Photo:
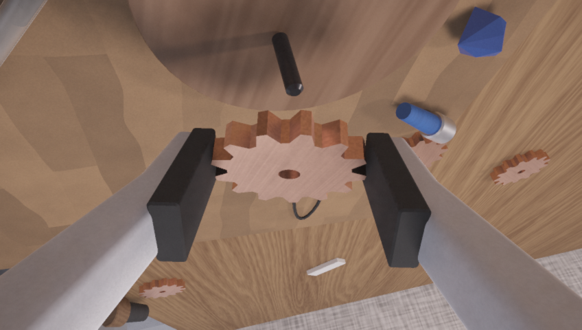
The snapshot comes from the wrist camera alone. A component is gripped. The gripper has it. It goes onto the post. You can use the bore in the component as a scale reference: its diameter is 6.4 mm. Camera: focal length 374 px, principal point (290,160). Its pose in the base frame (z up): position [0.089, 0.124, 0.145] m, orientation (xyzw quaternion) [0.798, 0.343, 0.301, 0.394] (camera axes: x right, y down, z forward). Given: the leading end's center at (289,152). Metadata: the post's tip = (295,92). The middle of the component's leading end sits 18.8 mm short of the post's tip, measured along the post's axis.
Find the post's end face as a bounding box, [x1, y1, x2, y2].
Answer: [289, 88, 301, 96]
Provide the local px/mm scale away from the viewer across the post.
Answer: 2.1
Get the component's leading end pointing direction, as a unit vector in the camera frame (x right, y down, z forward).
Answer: [0.02, -0.89, 0.46]
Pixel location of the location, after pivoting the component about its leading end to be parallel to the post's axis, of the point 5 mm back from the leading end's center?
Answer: (293,167)
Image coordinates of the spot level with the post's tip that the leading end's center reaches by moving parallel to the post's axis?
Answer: (277,104)
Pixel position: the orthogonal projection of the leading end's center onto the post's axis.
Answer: (309,140)
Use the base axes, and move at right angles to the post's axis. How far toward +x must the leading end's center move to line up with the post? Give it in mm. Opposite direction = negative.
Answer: 0
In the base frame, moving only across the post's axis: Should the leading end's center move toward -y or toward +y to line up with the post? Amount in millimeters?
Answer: +y, 7 mm
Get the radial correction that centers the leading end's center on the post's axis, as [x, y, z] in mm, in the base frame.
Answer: [-0.1, 7.4, 0.0]
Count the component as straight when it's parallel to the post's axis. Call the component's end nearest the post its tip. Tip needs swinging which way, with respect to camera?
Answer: Away from the camera.
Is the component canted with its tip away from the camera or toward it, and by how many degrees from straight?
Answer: Tip toward the camera, 2°
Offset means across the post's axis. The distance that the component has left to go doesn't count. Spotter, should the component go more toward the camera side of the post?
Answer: Yes
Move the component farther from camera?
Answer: No
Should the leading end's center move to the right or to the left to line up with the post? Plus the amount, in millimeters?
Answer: Right, 7 mm
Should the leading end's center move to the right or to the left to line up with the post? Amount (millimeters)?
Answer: Right, 7 mm
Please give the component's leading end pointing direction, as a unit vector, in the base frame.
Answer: [0.08, 0.23, -0.97]
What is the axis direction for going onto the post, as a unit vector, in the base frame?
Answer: [0.00, 0.00, -1.00]
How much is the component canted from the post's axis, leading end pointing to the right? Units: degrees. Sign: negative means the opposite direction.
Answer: 14
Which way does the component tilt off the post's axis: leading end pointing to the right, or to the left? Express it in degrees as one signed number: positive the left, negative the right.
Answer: -14
